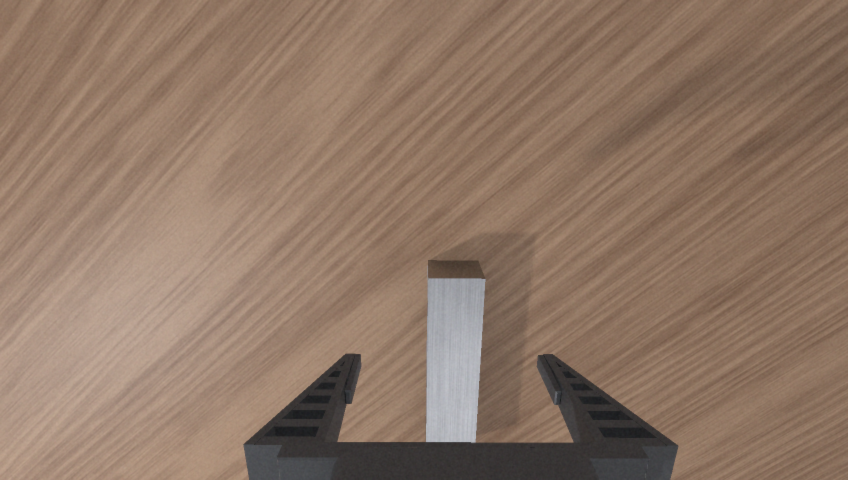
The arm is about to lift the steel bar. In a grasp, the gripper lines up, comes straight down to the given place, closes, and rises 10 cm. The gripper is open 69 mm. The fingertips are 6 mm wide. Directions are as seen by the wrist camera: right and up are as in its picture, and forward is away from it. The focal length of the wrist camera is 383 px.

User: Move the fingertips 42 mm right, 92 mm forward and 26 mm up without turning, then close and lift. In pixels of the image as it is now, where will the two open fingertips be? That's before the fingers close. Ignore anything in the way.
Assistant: (452, 272) and (561, 273)

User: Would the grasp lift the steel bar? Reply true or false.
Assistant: false

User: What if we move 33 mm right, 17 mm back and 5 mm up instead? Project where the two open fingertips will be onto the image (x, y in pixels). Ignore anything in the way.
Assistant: (448, 360) and (645, 360)

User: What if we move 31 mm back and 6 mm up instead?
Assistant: (345, 370) and (566, 370)

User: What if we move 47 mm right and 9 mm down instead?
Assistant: (479, 383) and (655, 383)

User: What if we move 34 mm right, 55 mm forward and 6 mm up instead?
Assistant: (442, 317) and (570, 317)

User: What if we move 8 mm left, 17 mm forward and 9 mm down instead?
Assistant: (348, 368) and (506, 369)

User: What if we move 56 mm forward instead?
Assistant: (378, 327) and (506, 327)

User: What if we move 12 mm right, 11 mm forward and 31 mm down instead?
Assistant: (394, 424) and (557, 425)

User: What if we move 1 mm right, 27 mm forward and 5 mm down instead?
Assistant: (373, 351) and (522, 351)
